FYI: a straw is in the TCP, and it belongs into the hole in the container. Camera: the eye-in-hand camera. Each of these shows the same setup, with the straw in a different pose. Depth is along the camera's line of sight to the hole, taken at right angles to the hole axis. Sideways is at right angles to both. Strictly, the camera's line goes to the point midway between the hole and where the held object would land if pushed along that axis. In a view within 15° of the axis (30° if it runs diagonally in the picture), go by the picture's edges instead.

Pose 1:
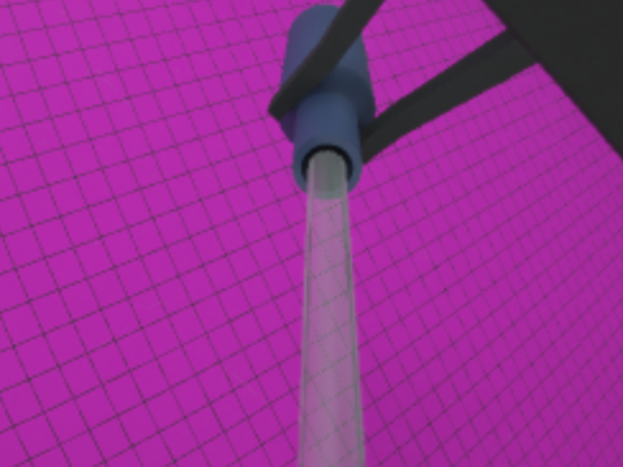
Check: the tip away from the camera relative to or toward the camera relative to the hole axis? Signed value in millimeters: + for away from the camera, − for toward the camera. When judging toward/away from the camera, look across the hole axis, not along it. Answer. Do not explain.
0.0

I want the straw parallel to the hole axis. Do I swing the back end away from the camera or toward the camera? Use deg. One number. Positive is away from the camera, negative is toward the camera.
0

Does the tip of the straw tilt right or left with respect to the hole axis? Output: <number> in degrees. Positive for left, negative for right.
0

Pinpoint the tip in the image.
[327, 168]

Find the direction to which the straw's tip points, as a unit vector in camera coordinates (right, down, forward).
[-0.02, -0.31, 0.95]

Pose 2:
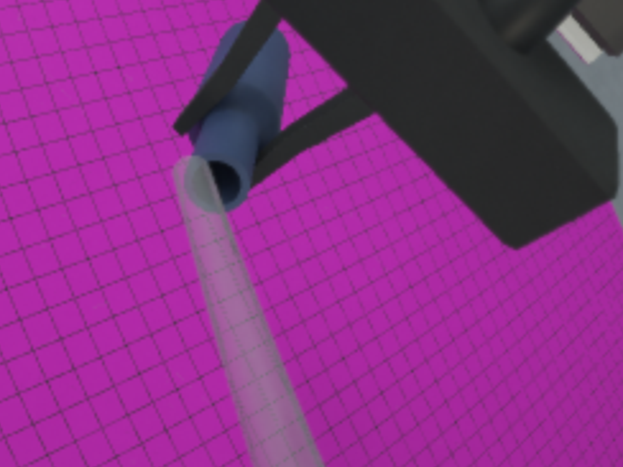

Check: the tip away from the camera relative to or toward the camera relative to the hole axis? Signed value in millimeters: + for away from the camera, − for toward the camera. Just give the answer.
-6.0

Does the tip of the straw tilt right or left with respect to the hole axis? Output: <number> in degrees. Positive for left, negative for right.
+14

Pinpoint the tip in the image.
[191, 172]

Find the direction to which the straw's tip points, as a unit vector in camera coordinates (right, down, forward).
[-0.28, -0.30, 0.91]

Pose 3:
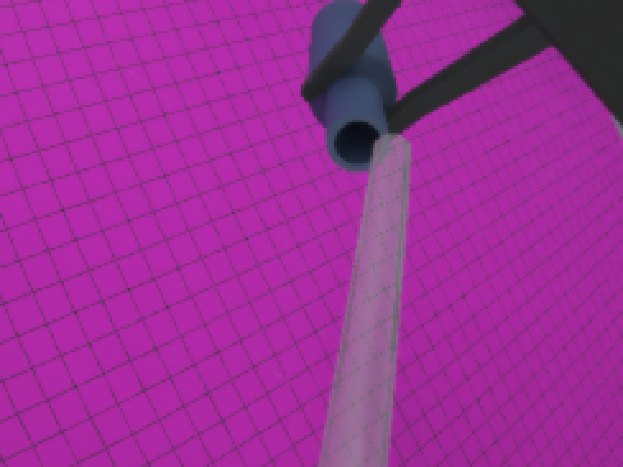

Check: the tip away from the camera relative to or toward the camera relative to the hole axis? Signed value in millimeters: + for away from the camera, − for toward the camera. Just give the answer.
-6.0

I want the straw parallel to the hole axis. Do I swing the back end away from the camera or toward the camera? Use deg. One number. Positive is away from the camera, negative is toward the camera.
-1

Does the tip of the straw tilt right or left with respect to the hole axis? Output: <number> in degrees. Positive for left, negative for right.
-8

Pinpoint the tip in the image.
[392, 150]

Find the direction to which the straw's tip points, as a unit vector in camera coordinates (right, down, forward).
[0.11, -0.35, 0.93]

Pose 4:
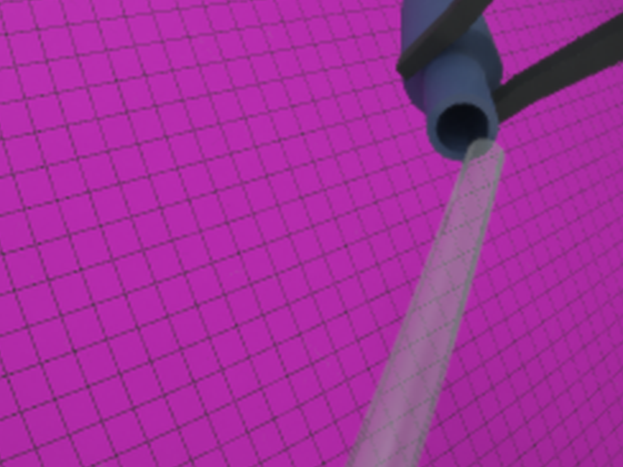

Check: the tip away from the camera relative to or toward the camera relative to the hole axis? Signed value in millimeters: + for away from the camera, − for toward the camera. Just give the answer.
+7.5

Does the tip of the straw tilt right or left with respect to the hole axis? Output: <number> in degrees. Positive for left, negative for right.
-12

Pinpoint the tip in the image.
[485, 156]

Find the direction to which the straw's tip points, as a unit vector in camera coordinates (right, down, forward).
[0.29, -0.34, 0.90]

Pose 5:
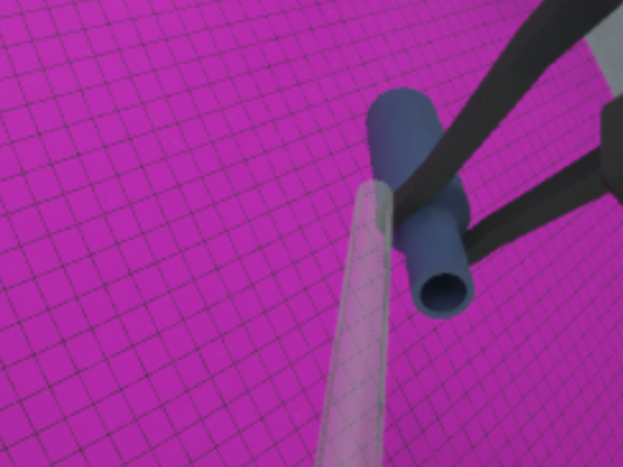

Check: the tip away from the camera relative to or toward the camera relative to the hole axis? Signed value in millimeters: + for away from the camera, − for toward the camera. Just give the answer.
-32.1

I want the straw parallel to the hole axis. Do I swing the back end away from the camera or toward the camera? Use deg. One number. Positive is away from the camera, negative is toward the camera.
+7

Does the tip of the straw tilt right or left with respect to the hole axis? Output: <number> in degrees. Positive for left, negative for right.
-4

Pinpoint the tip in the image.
[374, 197]

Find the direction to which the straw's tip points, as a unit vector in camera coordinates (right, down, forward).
[0.08, -0.24, 0.97]

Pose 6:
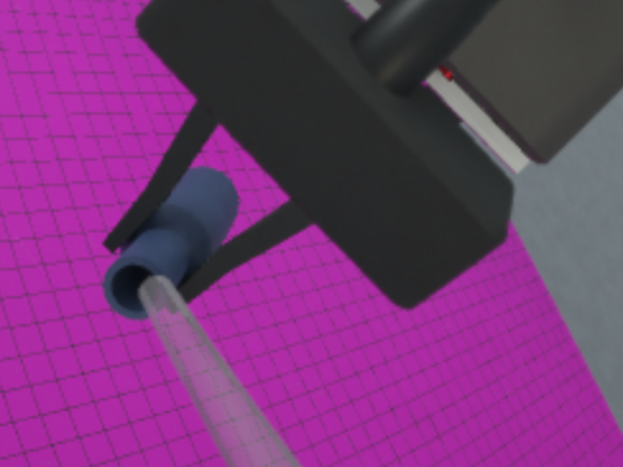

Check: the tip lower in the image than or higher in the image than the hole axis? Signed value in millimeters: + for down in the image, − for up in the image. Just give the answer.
+0.2

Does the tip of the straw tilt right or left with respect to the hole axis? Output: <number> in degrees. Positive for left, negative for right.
+20

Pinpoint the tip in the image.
[157, 293]

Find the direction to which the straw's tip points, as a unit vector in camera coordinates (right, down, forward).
[-0.36, -0.03, 0.93]

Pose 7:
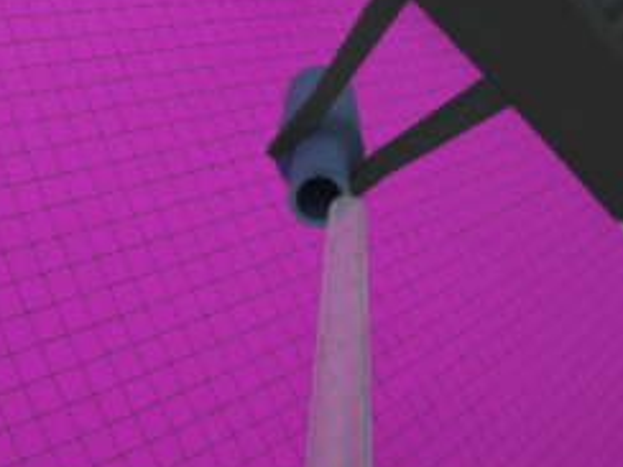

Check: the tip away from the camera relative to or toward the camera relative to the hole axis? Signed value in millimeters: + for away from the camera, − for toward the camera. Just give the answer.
-3.0

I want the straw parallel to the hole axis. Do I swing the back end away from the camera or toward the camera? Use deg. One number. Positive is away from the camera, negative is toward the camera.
0

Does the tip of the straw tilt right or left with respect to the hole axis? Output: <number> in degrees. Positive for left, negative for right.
-2

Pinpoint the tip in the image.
[347, 212]

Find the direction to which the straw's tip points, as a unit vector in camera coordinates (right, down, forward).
[0.02, -0.21, 0.98]

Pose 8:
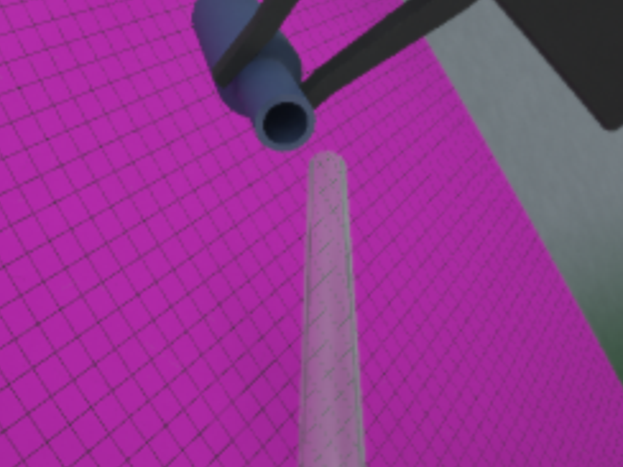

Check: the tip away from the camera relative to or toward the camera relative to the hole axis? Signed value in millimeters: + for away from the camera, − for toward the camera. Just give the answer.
+1.9

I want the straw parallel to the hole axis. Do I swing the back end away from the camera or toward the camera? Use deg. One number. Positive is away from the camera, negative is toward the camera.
+8

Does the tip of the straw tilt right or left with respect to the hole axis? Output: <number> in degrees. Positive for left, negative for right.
-12

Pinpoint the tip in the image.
[327, 168]

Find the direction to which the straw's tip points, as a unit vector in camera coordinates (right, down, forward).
[-0.02, -0.31, 0.95]
